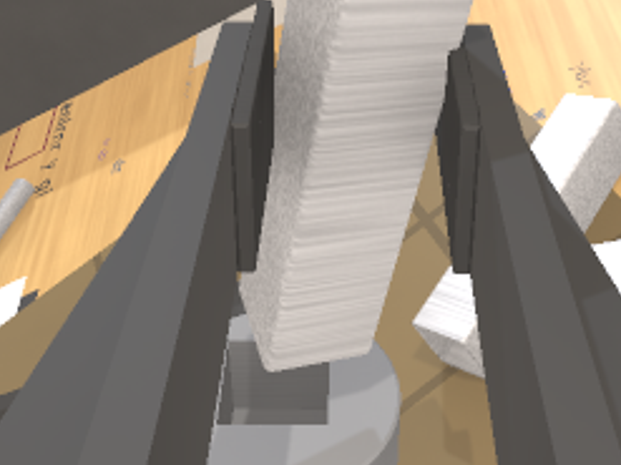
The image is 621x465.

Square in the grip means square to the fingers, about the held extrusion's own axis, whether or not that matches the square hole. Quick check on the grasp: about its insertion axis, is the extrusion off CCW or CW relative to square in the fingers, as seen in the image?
CCW

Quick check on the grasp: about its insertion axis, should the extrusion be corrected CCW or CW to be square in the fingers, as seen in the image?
CW

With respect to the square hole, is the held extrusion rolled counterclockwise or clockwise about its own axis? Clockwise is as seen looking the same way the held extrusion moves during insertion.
Counterclockwise

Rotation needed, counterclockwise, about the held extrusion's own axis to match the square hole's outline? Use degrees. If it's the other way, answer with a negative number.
-20

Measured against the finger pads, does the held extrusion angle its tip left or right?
Left

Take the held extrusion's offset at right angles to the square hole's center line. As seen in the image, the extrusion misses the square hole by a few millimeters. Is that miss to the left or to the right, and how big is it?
To the right, 5.6 mm

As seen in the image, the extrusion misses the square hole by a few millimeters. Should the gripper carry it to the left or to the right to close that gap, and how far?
To the left, 5.6 mm

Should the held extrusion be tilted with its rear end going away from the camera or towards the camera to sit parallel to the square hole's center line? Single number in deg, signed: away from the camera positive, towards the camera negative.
6

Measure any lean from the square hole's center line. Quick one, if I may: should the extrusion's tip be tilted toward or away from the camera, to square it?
Toward

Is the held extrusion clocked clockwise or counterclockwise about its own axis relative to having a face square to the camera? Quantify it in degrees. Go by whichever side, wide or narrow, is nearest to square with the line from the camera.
Counterclockwise, 27 deg

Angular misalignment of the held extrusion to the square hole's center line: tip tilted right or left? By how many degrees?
Left, 9 deg
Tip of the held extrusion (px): [303, 318]
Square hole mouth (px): [275, 380]
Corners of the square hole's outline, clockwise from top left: [228, 340], [330, 341], [327, 424], [216, 424]
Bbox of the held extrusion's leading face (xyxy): [237, 269, 372, 373]
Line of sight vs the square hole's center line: 42 deg

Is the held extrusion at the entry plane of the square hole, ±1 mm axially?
No
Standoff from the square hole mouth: 0.0158 m
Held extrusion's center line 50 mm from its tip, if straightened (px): [297, 90]
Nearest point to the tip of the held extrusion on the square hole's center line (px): [273, 321]
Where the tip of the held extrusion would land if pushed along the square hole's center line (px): [305, 377]
